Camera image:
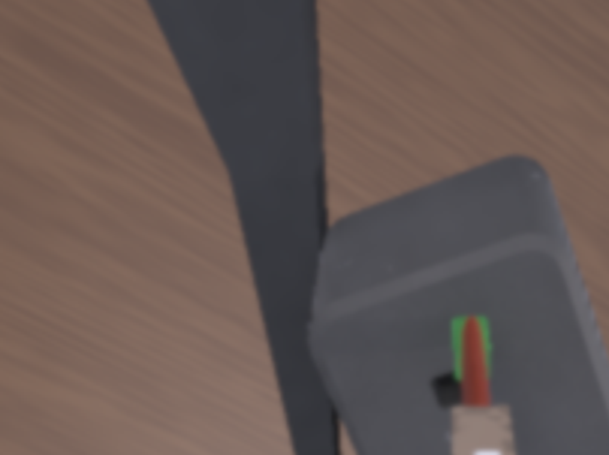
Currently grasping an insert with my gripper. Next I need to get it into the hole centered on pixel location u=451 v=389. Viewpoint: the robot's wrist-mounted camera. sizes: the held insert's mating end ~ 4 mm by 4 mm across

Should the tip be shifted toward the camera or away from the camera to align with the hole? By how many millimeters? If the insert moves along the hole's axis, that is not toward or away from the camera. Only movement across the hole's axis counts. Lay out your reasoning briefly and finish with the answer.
Tip at (470, 331), hole at (451, 389)
Gap along the axis ≈ 0.4 mm
Pushed straight in, it lands at (470, 330)
Its miss has a component of 57.5 px toward the camera
Scale that way ≈ 7.62 px/mm
Offset = 57.5 / 7.62 = 7.5 mm
Answer: Away, 7.5 mm
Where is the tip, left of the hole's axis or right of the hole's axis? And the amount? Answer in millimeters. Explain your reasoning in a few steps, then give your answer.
Tip at (470, 331), hole at (451, 389)
Gap along the axis ≈ 0.4 mm
Pushed straight in, it lands at (470, 330)
Its miss has a component of 22.5 px right
Scale that way ≈ 8.23 px/mm
Offset = 22.5 / 8.23 = 2.7 mm
Answer: Right, 2.7 mm
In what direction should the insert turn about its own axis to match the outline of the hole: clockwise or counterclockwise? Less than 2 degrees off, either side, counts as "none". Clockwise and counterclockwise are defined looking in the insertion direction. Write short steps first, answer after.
Across its tip, its midline runs from (453, 332) to (486, 331)
Matched to the hole, that would run from (454, 337) to (485, 326)
So it's rolled about 18° clockwise
Answer: Counterclockwise
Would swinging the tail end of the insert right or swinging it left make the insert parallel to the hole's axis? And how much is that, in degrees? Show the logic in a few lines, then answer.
Tip at (470, 331)
30 mm back along its center line: (479, 443)
If it were straight, that would be at (479, 443)
The difference has a component of 0.0 px right
At about 9.8 px/mm, that's 0.0 / 9.8 = 0.0 mm
Its tail end leans asin(0.0 / 30) = 0° that way
Answer: 0 degrees
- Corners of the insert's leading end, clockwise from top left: (453, 316), (486, 315), (486, 346), (454, 347)
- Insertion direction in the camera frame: [0.01, -0.52, 0.85]
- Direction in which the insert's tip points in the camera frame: [0.01, -0.52, 0.85]
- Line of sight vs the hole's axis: 24 degrees
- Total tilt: 0 degrees
